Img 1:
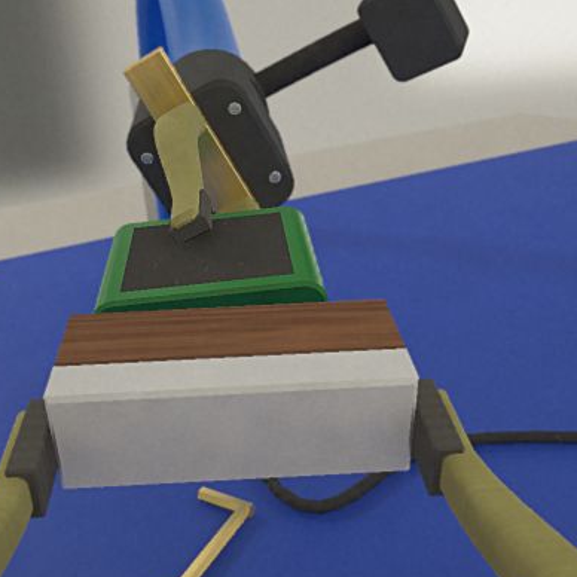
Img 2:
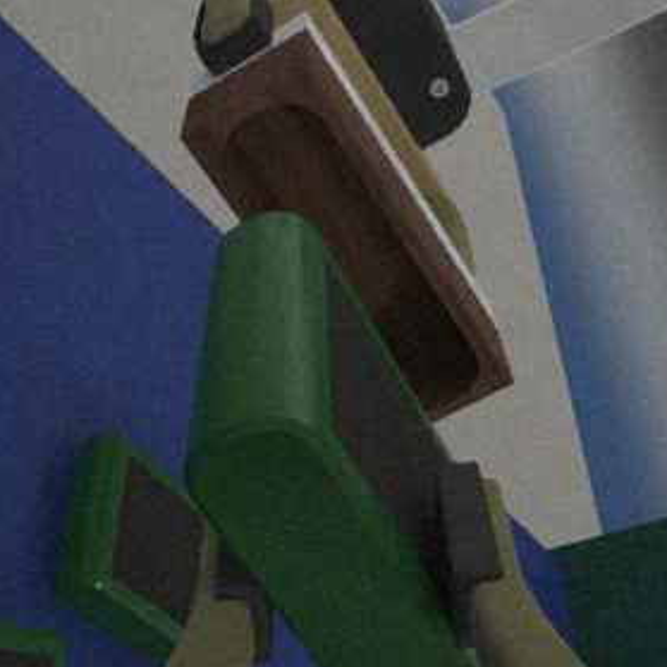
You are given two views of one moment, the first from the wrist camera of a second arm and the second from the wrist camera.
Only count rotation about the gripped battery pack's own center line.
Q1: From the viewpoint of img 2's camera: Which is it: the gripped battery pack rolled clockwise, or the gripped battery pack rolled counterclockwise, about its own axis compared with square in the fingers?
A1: Counterclockwise
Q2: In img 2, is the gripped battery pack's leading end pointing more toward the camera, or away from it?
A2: Away
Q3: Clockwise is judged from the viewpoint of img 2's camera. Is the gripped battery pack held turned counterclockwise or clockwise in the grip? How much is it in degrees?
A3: 24° counterclockwise
